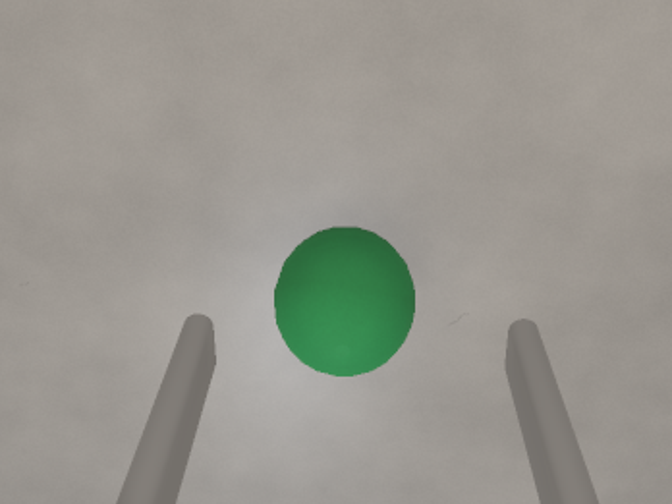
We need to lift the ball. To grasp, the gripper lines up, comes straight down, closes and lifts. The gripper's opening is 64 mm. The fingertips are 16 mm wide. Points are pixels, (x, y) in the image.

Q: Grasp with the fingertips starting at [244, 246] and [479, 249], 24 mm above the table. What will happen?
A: It slips out as the fingers close.
